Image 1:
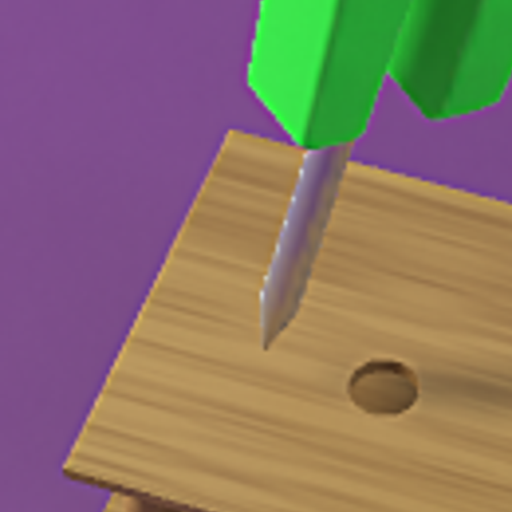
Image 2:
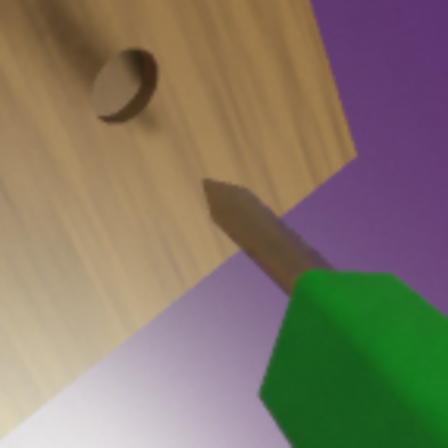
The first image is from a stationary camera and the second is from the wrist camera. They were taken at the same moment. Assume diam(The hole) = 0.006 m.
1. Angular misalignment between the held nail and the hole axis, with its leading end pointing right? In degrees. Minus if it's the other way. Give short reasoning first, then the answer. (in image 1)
Leading end at [265, 347]
20 mm back along its center line: [322, 171]
If it were straight, that would be at [260, 194]
The difference has a component of 61.9 px right
At about 12.45 px/mm, that's 61.9 / 12.45 = 5.0 mm
Its tail end leans asin(5.0 / 20) = 14° that way, so its leading end points left
=> -14

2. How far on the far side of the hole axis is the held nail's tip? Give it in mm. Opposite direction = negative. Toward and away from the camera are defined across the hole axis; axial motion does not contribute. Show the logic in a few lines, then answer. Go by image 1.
Image 1: leading end at [265, 347], hole at [384, 387]
Image 2: leading end at [204, 181], hole at [125, 86]
Let g be the gap along the axis, d the offset away from image 1's camera, and s the offset to the right in image 1
s ≈ -9.9 mm
In image 1 it looks 3.3 mm out along the axis: 0.61 g + 0.79 d + 0.02 s = 3.3
In image 2 it looks 9.0 mm out along the axis: 0.69 g - 0.1 d - 0.71 s = 9.0
Solving: g = 3.1 mm, d = 2.0 mm
=> 2.0

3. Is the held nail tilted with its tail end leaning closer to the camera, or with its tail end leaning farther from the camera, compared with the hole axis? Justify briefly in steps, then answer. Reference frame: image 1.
If it were straight, the held nail would be seen about 38° from end-on
It's seen about 48° from end-on
Its tail end leans 48 - 38 = 10° farther from the camera, so its leading end points closer to the camera
=> Farther
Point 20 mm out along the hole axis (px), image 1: [385, 236]
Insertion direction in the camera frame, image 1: [0.03, 0.64, 0.77]
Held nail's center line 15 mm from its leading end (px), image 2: [293, 264]
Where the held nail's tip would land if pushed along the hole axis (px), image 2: [179, 166]
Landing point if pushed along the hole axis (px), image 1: [265, 369]

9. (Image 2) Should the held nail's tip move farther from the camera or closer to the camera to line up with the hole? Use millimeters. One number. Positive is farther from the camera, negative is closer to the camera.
-9.6

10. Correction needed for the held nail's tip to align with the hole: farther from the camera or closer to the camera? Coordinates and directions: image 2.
Closer
